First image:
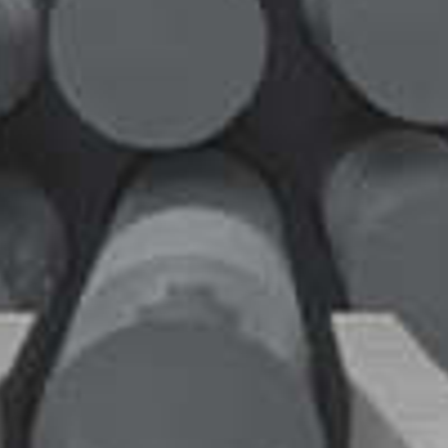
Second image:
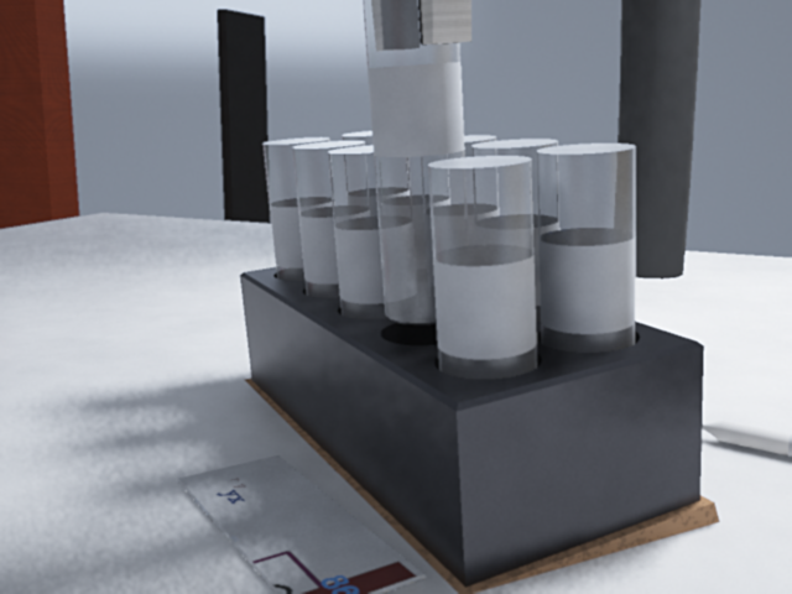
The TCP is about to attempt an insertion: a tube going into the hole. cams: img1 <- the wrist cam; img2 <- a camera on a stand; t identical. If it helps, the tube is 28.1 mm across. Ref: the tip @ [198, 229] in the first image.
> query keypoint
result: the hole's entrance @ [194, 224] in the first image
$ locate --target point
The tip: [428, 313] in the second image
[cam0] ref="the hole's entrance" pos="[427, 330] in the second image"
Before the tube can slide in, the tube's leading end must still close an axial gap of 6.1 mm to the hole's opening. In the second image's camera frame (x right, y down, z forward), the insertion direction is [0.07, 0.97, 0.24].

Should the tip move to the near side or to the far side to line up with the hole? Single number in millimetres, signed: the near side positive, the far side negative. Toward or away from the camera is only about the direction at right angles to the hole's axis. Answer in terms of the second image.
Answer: -0.7
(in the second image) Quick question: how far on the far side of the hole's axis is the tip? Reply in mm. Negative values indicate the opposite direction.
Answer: -0.7
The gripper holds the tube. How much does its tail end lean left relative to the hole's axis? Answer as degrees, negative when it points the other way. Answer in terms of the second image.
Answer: 0
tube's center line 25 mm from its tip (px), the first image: [195, 264]
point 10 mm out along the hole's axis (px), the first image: [192, 236]
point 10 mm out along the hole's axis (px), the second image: [425, 301]
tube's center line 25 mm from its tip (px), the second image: [423, 237]
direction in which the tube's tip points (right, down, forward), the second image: [0.07, 0.97, 0.24]
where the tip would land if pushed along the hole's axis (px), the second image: [429, 331]
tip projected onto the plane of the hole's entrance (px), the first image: [199, 222]
